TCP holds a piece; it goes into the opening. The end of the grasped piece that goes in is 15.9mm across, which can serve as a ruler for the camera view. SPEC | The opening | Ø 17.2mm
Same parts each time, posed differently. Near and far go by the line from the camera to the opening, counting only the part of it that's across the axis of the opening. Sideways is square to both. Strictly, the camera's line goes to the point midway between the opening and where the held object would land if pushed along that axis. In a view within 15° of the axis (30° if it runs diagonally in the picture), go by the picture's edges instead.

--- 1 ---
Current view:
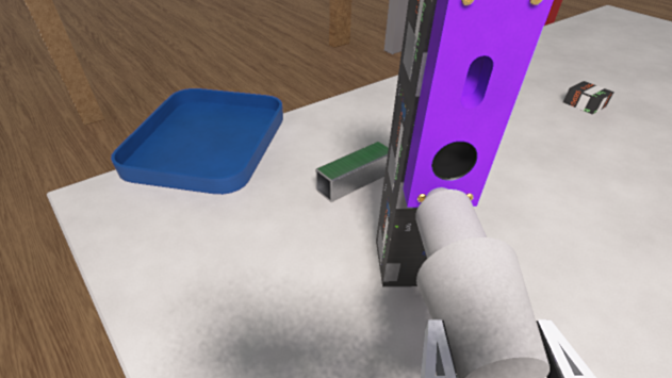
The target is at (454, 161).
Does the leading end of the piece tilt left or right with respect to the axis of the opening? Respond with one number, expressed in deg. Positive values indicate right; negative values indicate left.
-1.4
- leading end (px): (438, 198)

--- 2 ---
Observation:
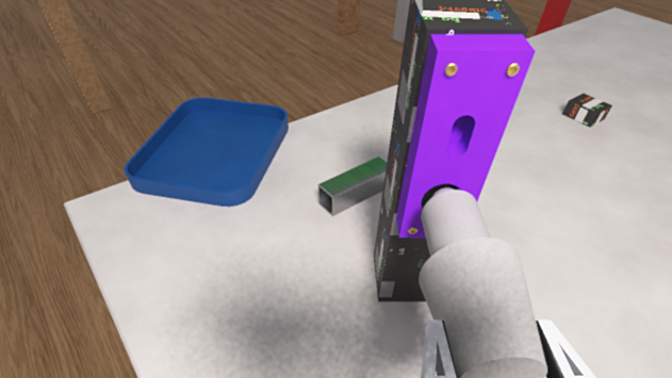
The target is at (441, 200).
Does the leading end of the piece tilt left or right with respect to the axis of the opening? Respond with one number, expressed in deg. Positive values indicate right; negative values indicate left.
-1.0
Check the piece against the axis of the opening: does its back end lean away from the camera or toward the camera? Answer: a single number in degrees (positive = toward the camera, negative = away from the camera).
+2.1
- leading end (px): (444, 198)

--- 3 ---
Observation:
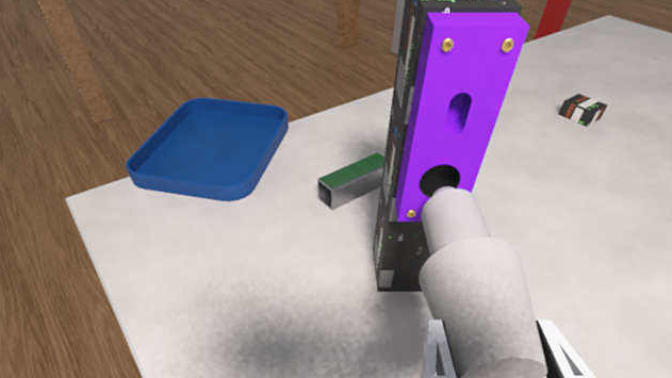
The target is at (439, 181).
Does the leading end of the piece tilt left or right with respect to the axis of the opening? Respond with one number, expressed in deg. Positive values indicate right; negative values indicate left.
-0.2
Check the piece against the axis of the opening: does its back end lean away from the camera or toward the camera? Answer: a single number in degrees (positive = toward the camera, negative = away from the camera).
0.0
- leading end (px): (444, 197)

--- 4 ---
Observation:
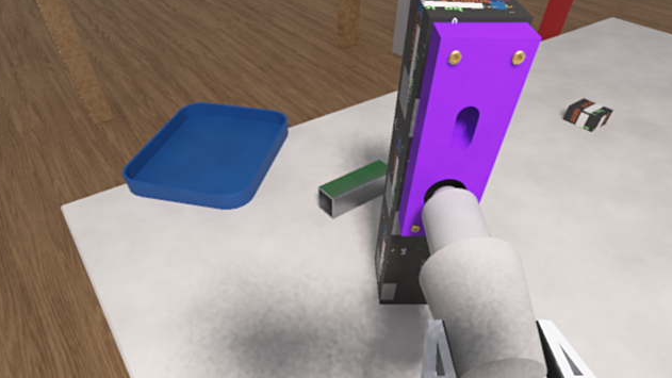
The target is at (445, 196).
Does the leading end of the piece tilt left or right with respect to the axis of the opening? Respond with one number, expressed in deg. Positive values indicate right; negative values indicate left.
0.0
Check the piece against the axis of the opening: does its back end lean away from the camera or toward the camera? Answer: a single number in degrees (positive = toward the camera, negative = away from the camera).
0.0
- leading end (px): (445, 196)

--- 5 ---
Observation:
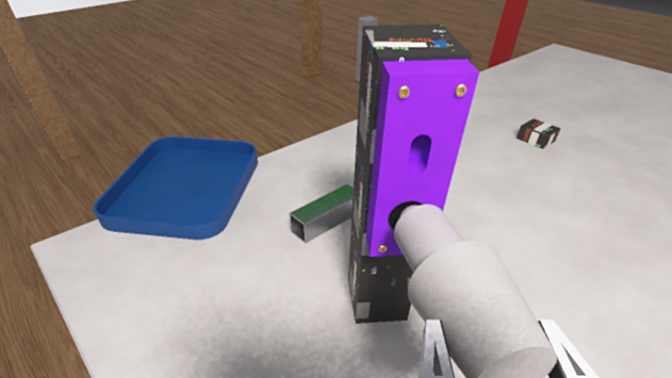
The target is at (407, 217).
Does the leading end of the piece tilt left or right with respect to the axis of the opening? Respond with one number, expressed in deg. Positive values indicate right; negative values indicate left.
-7.8
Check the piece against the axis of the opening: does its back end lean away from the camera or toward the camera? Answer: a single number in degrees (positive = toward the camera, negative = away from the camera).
+1.5
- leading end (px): (411, 216)

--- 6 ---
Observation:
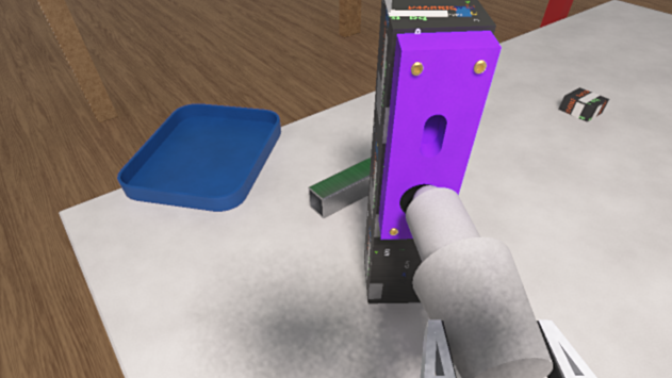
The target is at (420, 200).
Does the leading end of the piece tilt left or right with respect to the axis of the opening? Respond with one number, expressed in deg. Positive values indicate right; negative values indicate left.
-7.0
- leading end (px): (426, 196)
